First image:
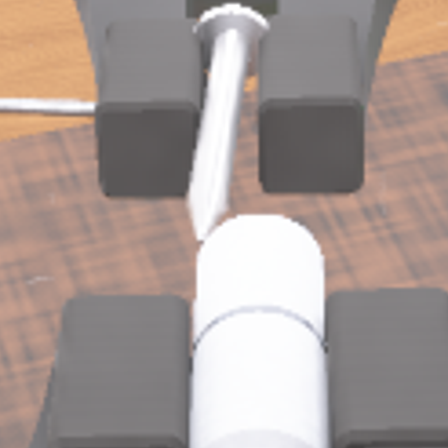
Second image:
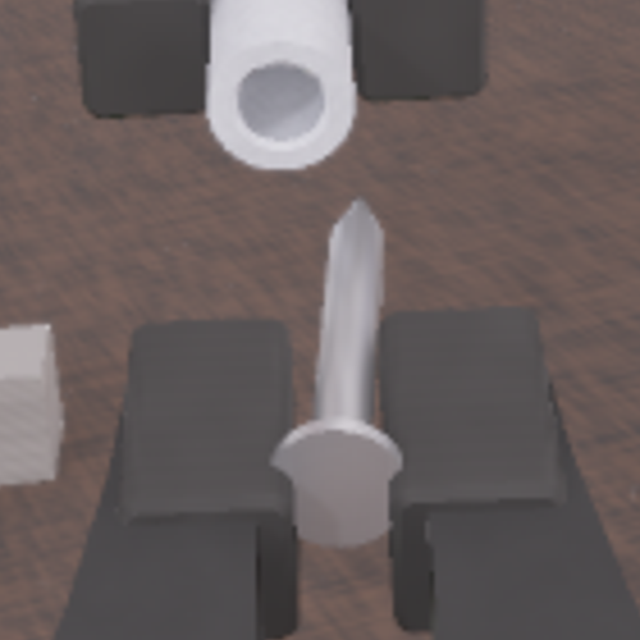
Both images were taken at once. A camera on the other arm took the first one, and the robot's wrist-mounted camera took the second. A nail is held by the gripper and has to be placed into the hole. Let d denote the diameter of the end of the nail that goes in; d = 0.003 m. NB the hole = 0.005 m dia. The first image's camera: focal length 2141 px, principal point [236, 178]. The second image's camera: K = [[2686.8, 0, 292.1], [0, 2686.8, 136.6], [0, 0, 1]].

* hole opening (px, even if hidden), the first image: [260, 267]
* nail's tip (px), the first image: [200, 241]
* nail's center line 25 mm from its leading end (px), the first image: [230, 60]
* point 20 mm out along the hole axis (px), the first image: [260, 121]
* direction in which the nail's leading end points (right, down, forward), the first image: [-0.08, 0.56, -0.83]
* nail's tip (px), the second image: [360, 201]
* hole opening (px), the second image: [281, 106]
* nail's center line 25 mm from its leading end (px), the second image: [340, 450]
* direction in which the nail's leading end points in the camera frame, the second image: [0.06, -0.45, 0.89]
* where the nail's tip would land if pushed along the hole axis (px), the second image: [356, 139]
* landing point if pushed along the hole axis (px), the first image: [198, 297]

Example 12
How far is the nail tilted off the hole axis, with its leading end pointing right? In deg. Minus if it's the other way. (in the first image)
-4

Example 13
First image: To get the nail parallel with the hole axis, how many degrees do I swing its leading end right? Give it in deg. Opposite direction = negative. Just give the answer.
4

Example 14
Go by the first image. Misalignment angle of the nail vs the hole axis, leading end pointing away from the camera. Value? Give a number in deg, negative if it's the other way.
3

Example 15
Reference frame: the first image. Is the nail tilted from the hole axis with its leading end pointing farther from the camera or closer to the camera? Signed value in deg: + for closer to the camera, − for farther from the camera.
-3

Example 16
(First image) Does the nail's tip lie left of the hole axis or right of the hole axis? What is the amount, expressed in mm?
left, 4.1 mm

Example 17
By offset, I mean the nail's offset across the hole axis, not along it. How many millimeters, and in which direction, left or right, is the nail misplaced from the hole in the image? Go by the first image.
4.1 mm, left

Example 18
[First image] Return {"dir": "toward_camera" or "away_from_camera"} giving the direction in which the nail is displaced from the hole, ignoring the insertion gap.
{"dir": "away_from_camera"}

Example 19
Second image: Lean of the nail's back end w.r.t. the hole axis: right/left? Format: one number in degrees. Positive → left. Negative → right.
4

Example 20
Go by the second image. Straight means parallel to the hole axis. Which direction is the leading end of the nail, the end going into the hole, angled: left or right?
right

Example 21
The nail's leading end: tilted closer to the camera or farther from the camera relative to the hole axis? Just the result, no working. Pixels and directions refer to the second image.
farther

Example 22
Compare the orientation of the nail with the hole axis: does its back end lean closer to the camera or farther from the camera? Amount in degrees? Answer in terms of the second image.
closer, 3 deg
